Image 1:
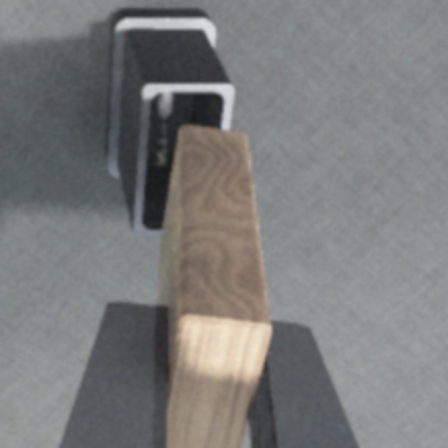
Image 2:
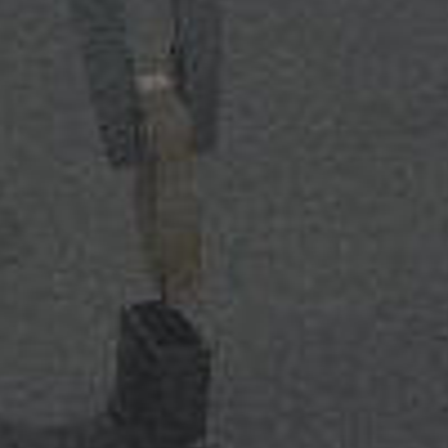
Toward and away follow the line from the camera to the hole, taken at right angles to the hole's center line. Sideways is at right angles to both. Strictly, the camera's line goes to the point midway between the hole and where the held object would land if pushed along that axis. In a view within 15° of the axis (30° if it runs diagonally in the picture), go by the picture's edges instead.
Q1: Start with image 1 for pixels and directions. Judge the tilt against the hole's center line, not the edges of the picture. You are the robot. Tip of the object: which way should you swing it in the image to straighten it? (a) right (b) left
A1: b

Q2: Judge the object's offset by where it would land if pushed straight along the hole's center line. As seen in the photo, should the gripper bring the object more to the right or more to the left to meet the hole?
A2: It should bring it more to the left.

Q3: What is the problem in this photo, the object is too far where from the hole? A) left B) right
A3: B

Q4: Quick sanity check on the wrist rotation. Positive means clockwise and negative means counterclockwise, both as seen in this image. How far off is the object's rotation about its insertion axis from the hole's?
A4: 3.8°

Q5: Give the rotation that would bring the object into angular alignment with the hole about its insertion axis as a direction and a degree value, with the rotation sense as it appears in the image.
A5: anticlockwise 3.8 deg
